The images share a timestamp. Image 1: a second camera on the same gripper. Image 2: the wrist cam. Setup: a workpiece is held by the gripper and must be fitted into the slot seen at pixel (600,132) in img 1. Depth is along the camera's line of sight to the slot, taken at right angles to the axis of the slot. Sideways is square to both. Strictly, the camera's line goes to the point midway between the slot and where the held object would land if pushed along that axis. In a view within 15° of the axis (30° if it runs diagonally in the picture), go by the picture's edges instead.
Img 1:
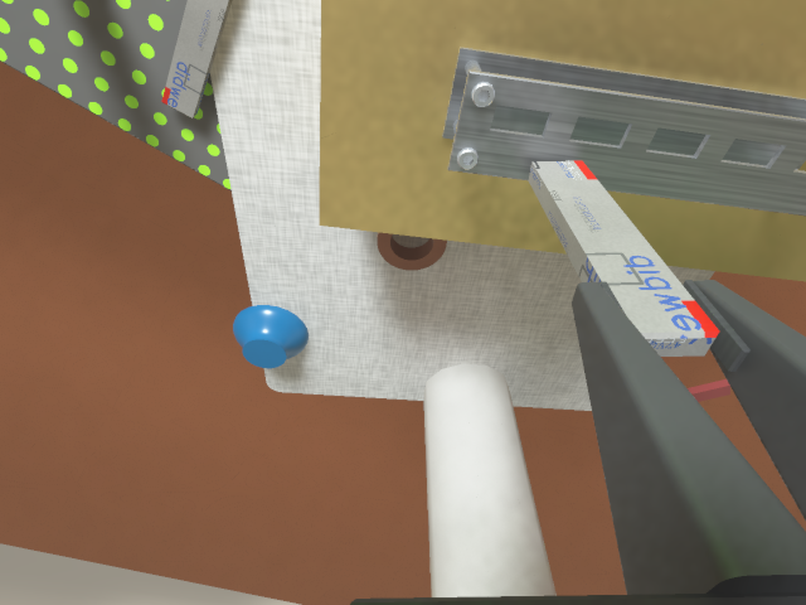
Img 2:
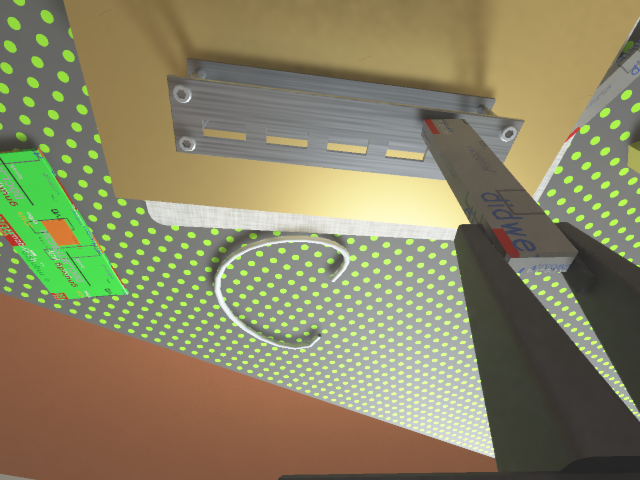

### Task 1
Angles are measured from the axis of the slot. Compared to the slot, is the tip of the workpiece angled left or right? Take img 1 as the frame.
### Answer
Left.

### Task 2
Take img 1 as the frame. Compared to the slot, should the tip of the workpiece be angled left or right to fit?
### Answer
Right.

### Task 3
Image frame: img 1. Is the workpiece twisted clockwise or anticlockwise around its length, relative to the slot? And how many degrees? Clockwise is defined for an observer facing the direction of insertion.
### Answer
anticlockwise, 8 degrees

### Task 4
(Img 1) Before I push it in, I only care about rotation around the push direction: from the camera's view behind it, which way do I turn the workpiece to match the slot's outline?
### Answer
Clockwise
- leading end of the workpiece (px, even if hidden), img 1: (554, 169)
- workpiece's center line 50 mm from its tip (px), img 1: (609, 253)
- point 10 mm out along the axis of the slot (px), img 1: (611, 145)
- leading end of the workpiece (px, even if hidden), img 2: (441, 126)
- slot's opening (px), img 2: (406, 151)
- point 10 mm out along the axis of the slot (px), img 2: (412, 162)
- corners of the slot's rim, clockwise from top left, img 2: (389, 141), (429, 145), (423, 162), (385, 157)
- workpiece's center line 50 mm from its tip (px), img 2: (487, 191)
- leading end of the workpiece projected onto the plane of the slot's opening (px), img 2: (440, 124)
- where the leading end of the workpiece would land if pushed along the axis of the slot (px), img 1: (553, 167)
